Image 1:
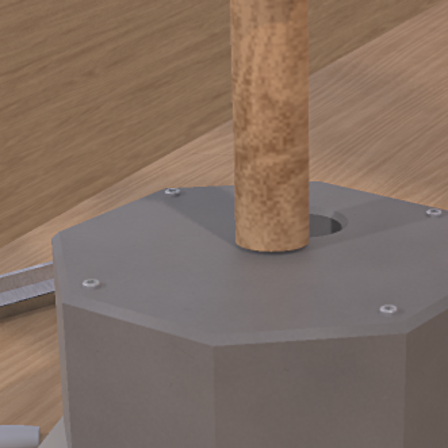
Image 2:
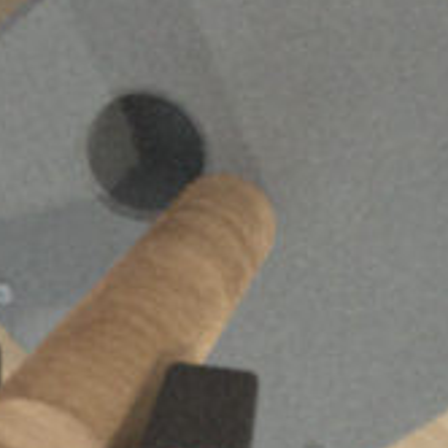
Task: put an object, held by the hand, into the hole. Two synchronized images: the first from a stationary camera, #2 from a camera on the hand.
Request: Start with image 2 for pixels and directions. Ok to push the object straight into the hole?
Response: Not yet. Swing the object's rear end 4 degrees right, pivoting on its tip. Shift the object 14 mm left and 11 mm toward the top of the picture. Then push it straight in.
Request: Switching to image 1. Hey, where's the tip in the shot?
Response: [272, 240]
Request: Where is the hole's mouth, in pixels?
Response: [300, 221]
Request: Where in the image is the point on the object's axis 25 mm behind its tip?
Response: [271, 137]
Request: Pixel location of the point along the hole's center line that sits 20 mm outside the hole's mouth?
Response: [300, 143]
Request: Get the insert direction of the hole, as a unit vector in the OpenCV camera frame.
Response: [-0.02, 0.89, 0.46]
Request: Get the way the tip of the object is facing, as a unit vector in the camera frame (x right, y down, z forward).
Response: [-0.01, 0.92, 0.40]
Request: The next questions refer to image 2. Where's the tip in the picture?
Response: [225, 223]
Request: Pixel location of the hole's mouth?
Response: [143, 156]
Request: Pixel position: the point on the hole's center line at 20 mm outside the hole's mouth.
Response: [112, 191]
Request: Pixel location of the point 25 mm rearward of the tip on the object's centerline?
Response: [186, 274]
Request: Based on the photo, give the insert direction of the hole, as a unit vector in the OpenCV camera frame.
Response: [0.08, -0.46, 0.89]
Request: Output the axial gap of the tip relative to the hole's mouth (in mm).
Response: 1
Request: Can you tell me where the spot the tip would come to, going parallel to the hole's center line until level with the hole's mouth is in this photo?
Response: [226, 222]
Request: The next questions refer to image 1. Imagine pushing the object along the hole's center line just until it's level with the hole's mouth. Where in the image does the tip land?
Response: [272, 244]
